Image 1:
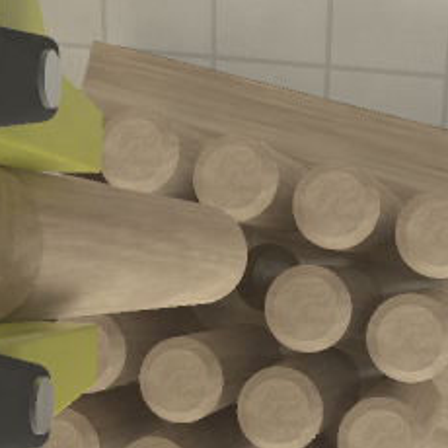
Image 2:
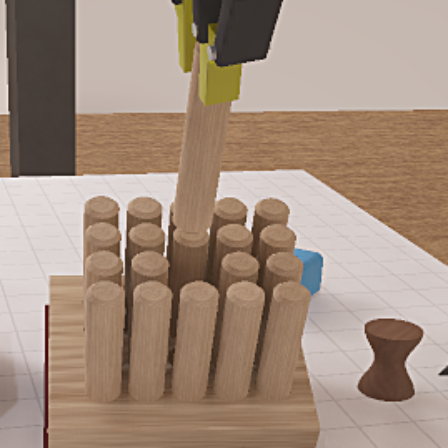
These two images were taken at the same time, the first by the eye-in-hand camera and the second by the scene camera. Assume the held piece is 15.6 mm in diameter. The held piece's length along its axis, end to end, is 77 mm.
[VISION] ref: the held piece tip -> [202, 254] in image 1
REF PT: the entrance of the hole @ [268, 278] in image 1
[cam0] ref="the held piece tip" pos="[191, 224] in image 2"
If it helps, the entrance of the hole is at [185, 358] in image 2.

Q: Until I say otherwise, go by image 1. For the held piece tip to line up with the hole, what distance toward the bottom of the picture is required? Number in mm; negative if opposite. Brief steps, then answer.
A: Tip at [202, 254], hole at [268, 278]
Gap along the axis ≈ 80.4 mm
Pushed straight in, it lands at [292, 259]
Its miss has a component of 18.4 px toward the top of the picture
Scale that way ≈ 4.4 px/mm
Offset = 18.4 / 4.4 = 4.2 mm
So: 4.2
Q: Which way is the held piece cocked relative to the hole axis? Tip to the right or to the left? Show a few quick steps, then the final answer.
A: Tip at [202, 254]
50 mm back along its center line: [75, 248]
If it were straight, that would be at [92, 247]
The difference has a component of 16.9 px to the left
At about 8.3 px/mm, that's 16.9 / 8.3 = 2.0 mm
Its tail end leans asin(2.0 / 50) = 2° that way, so its tip points to the right
So: Right
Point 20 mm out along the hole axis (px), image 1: [250, 278]
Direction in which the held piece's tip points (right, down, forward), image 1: [0.22, -0.02, 0.98]
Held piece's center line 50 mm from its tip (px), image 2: [207, 113]
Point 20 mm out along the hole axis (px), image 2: [188, 326]
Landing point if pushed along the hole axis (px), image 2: [177, 366]
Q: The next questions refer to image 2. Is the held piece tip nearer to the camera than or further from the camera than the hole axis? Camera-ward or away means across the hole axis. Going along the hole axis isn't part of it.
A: Nearer
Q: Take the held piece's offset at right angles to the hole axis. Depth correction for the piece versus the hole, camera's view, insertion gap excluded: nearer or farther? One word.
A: farther
